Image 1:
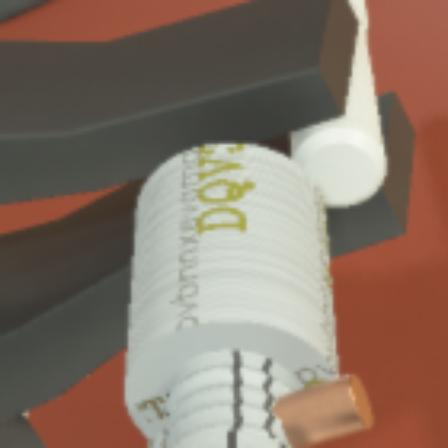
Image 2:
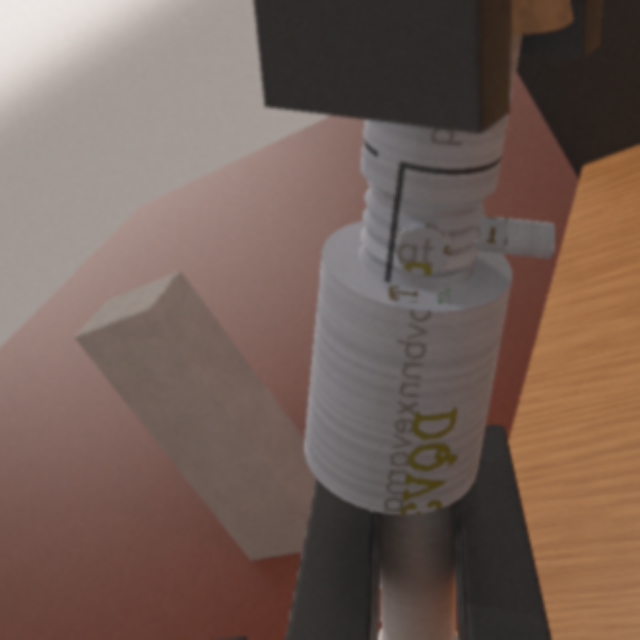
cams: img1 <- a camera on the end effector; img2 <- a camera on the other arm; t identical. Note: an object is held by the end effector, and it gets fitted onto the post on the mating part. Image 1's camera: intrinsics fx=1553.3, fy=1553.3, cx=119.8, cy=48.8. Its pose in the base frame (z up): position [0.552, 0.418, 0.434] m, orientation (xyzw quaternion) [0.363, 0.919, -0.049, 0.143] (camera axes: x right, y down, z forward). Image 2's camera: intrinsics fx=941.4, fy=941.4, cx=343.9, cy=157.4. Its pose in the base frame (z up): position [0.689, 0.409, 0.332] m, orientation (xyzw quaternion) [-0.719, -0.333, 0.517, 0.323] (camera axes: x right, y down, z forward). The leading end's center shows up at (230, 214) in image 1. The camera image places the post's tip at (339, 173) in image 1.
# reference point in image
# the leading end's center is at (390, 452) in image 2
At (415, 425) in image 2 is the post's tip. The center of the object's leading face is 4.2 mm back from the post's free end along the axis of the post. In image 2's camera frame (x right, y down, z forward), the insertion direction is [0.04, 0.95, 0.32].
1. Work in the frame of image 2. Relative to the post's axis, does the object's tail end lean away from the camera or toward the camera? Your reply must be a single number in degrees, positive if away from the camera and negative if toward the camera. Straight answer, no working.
-3
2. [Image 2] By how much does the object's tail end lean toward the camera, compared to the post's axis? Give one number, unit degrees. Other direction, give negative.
3
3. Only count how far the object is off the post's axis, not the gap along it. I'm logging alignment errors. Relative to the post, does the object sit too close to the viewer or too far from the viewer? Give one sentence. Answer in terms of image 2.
It sits too close to the viewer.
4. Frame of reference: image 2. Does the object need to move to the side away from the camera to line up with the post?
Yes
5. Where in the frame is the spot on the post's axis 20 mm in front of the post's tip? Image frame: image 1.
(352, 287)
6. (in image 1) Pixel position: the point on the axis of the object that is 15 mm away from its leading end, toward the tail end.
(231, 318)
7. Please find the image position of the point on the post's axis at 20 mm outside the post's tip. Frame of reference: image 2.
(413, 282)
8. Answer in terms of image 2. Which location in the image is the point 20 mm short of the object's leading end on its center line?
(411, 300)
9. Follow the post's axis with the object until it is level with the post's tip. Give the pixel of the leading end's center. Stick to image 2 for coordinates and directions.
(391, 484)
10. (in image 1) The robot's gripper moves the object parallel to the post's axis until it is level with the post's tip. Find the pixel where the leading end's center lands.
(230, 192)
